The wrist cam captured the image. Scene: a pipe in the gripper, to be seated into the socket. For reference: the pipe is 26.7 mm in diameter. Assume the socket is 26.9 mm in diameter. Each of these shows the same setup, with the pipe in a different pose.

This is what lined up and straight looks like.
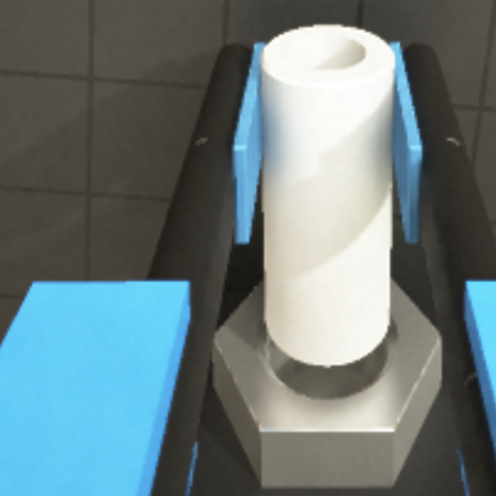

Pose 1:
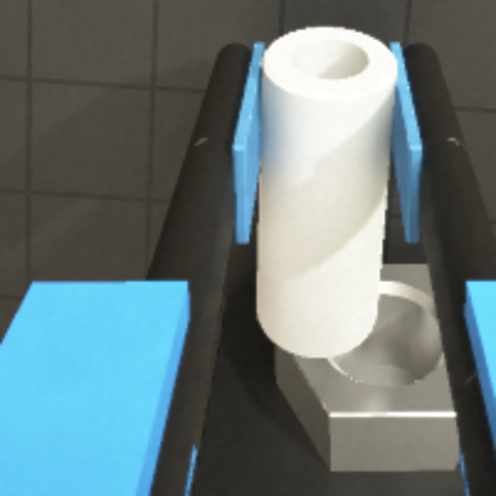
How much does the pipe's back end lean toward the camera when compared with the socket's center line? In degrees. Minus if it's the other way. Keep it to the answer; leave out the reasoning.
6

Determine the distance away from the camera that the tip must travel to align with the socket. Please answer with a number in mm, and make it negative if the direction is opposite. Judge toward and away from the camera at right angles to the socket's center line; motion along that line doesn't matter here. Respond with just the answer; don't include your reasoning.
4.8
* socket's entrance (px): (384, 329)
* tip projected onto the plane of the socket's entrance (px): (317, 345)
